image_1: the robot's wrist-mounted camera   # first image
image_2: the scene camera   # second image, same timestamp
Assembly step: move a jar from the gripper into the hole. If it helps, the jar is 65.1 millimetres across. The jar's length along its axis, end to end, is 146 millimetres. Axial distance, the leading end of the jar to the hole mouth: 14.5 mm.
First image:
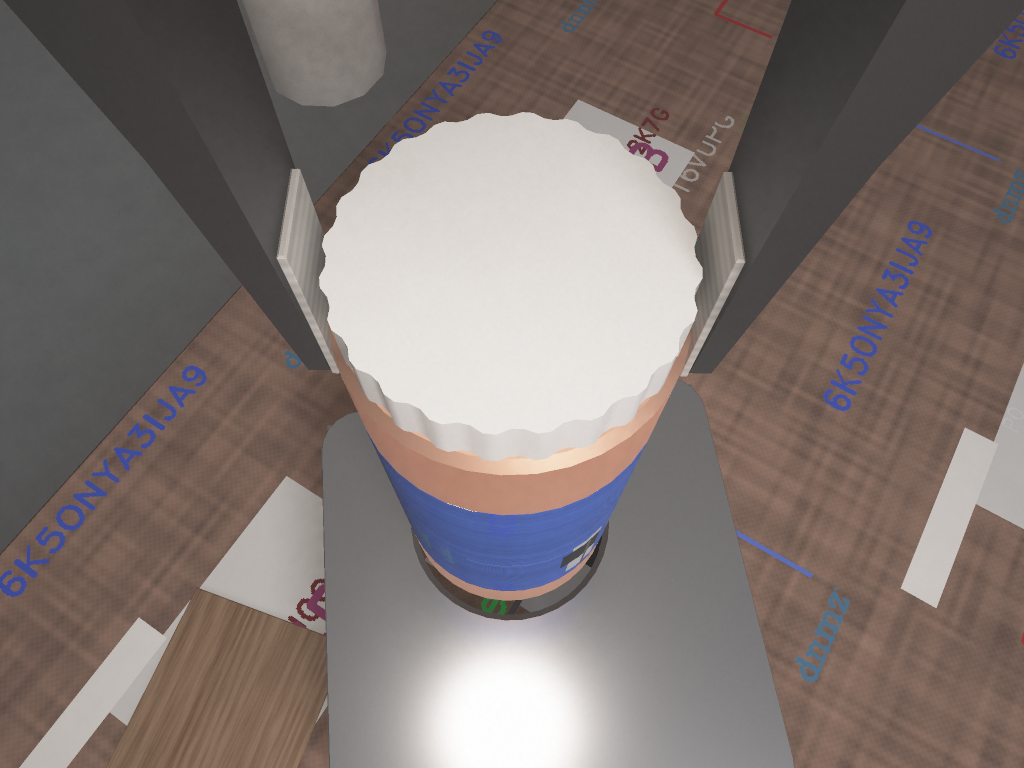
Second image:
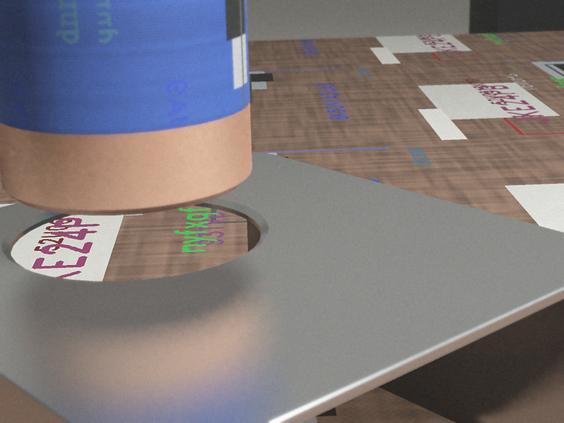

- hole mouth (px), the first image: (510, 517)
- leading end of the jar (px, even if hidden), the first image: (508, 503)
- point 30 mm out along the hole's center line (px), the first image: (510, 493)
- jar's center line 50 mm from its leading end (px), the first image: (508, 453)
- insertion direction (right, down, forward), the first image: [0.00, 0.41, 0.91]
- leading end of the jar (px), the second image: (129, 179)
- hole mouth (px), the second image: (137, 232)
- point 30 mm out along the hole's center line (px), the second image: (129, 122)
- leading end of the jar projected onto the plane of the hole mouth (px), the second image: (132, 231)
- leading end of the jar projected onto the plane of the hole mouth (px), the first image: (508, 514)
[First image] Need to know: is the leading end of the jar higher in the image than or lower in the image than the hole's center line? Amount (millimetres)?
higher, 1.3 mm
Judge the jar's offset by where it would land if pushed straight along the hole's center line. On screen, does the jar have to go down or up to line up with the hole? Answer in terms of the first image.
Down
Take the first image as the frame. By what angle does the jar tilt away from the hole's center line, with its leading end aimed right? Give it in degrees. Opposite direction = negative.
0
